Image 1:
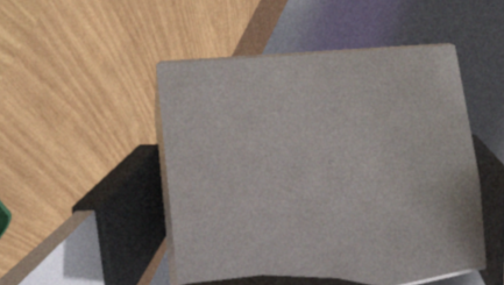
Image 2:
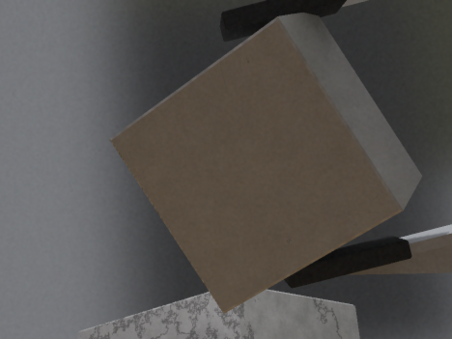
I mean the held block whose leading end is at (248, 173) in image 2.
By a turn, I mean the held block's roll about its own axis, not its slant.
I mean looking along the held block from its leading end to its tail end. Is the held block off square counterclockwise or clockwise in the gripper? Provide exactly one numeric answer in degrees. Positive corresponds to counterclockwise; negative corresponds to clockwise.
17.8
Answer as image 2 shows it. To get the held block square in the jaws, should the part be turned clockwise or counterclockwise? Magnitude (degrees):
clockwise, 17.8°
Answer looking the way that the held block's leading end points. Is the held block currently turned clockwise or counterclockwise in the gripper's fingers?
clockwise
